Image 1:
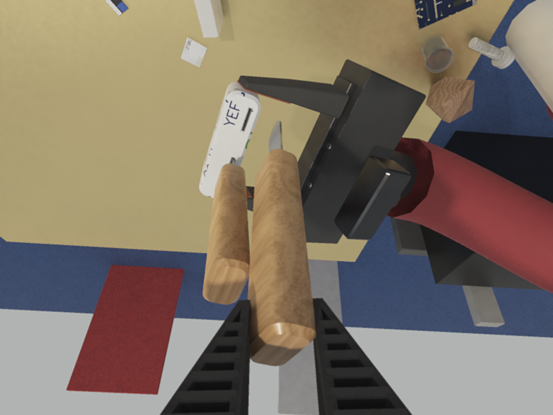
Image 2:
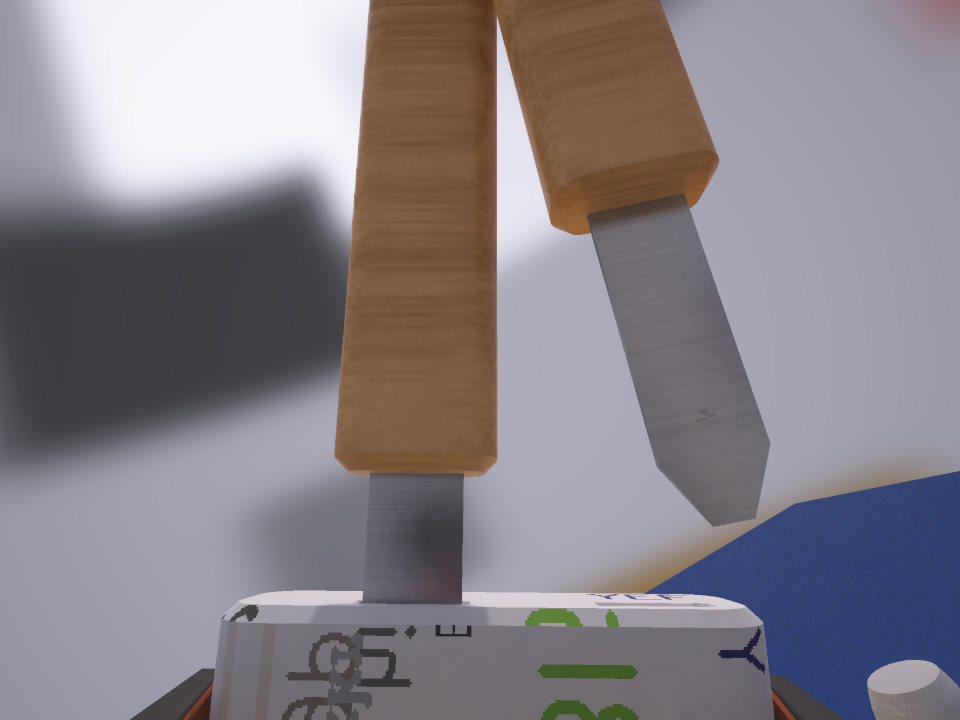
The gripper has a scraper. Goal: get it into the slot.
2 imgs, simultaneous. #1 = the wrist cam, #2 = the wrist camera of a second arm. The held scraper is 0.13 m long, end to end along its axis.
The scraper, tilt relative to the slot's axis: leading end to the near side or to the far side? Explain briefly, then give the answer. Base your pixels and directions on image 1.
If it were straight, the scraper would be seen about 19° from end-on
It's seen about 27° from end-on
Its back end leans 27 - 19 = 8° to the far side, so its leading end points to the near side
Answer: near side
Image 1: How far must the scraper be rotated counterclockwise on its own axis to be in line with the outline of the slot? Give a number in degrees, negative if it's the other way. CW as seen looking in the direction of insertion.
4
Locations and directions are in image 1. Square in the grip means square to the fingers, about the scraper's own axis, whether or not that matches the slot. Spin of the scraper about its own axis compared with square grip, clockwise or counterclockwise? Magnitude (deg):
28° clockwise
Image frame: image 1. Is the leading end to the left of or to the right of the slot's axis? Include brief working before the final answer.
Leading end at (274, 124), slot at (246, 120)
Gap along the axis ≈ 10.7 mm
Pushed straight in, it lands at (272, 118)
Its miss has a component of 25.7 px right
Scale that way ≈ 1.66 px/mm
Offset = 25.7 / 1.66 = 15.5 mm
Answer: right
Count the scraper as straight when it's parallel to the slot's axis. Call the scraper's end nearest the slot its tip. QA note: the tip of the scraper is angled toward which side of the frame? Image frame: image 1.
Right
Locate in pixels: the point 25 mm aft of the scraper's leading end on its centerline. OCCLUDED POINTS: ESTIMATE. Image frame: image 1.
(275, 147)
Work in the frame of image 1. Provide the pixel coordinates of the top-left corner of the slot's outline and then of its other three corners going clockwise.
(249, 108), (252, 109), (244, 132), (241, 130)
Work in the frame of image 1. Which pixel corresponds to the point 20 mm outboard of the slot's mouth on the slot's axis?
(248, 131)
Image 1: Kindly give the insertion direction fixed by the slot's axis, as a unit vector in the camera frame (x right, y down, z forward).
[-0.11, -0.53, 0.84]
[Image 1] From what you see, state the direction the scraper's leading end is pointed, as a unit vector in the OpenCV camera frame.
[-0.01, -0.67, 0.74]
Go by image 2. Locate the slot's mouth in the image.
(654, 604)
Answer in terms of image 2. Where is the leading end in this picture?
(734, 522)
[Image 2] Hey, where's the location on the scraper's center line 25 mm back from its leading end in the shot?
(672, 327)
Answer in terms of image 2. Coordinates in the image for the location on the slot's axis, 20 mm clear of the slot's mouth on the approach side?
(644, 457)
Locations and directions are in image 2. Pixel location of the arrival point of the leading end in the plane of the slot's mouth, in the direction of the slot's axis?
(745, 622)
